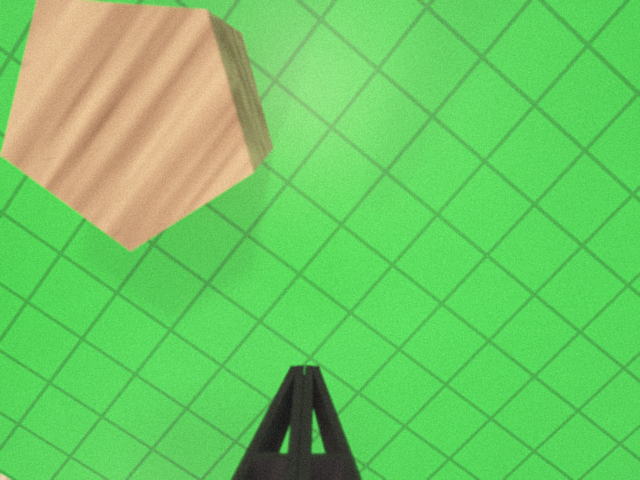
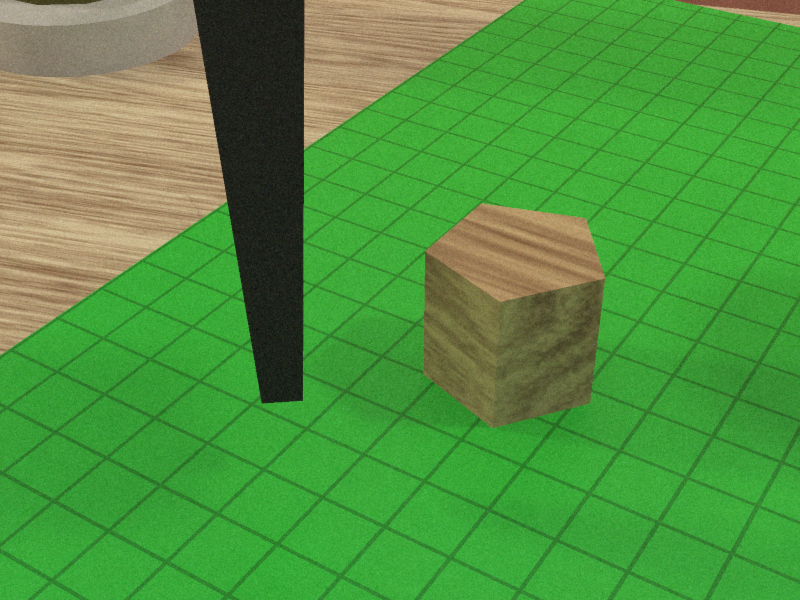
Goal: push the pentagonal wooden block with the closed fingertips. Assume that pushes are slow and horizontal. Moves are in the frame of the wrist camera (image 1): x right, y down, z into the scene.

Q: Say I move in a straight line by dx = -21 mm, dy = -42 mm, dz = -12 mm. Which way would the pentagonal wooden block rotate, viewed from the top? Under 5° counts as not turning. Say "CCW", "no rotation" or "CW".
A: no rotation
